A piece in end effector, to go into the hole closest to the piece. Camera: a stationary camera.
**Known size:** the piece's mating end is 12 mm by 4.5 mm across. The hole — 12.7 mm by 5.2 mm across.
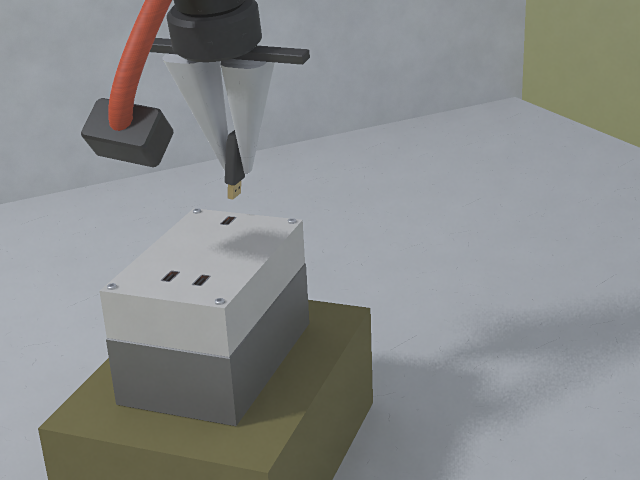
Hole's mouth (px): [228, 220]
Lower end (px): [234, 195]
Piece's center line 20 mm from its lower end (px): [235, 169]
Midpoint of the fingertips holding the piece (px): [238, 171]
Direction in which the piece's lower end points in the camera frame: [-0.08, 0.87, 0.48]
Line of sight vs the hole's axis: 66 degrees
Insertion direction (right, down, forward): [0.04, 0.90, 0.43]
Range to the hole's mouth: 69.0 cm
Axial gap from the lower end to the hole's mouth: 14.6 mm
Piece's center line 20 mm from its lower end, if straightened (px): [231, 168]
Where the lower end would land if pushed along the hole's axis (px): [235, 215]

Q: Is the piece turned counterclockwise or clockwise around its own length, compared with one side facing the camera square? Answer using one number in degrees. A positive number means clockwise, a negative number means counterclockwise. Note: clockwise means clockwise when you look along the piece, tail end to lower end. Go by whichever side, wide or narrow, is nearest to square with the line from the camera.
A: 26

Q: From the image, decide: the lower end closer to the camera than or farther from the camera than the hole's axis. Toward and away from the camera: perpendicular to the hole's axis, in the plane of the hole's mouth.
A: Farther

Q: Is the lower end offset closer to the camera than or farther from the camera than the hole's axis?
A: Farther

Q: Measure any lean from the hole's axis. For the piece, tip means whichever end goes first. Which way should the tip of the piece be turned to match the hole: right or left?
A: Right

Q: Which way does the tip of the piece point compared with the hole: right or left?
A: Left

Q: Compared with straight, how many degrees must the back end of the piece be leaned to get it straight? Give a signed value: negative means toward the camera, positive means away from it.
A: +5°

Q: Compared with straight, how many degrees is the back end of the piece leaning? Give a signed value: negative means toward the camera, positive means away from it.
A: -5°
